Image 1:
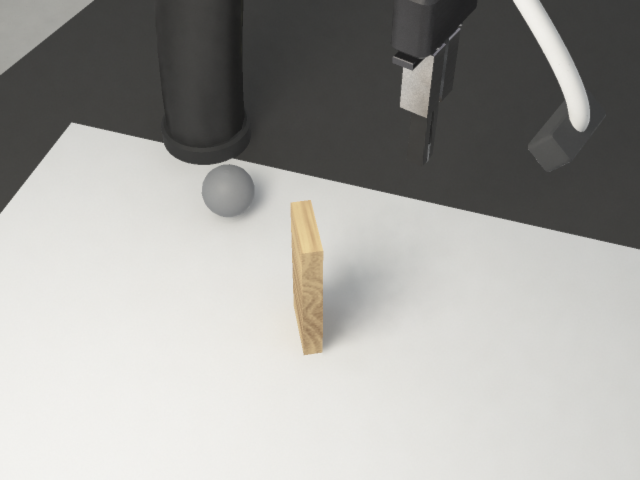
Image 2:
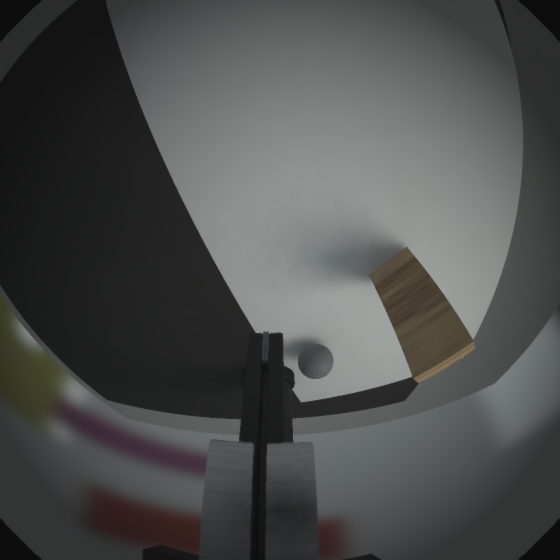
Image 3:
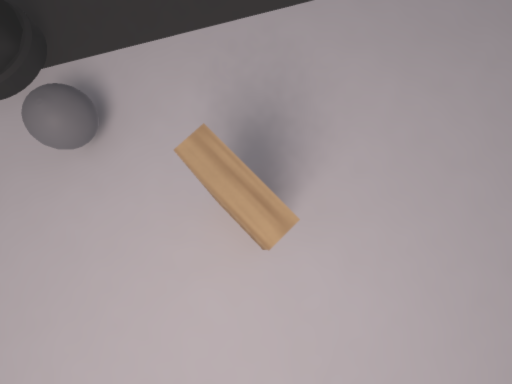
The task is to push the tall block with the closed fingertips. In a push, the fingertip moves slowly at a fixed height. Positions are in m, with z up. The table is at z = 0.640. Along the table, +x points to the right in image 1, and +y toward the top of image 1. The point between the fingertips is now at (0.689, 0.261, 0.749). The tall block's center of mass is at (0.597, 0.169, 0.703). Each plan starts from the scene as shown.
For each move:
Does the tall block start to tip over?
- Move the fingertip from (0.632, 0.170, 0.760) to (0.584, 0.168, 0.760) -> Yes.
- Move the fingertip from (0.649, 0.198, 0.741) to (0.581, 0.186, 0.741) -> Yes.
